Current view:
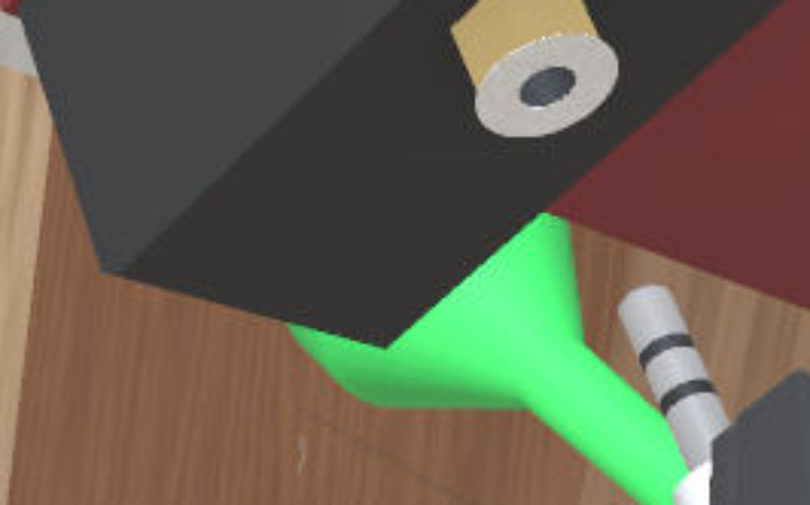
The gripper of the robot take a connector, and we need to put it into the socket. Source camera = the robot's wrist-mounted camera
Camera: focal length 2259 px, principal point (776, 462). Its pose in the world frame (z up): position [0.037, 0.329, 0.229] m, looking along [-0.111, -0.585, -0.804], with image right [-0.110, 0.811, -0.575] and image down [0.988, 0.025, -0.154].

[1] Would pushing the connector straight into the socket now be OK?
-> Yes. It's lined up and straight, so guide it straight in.

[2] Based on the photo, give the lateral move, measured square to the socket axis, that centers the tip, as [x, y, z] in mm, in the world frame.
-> [0.0, 0.0, 0.0]

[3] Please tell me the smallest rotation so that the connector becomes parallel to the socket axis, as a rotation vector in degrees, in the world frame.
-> [0, 0, 0]

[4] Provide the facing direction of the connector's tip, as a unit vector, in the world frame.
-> [-0.82, -0.58, 0.00]

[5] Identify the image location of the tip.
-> (641, 296)

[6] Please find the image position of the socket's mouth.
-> (547, 86)

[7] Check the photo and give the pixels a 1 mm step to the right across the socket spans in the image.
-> 15.2

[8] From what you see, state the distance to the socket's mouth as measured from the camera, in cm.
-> 15.1 cm

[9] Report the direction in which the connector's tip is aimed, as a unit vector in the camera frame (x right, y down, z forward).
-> [-0.38, -0.82, 0.43]

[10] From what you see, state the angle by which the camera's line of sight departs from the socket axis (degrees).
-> 53.7 degrees

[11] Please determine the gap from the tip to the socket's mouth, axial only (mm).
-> 17.5 mm

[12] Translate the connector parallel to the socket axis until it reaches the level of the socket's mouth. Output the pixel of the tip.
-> (547, 86)
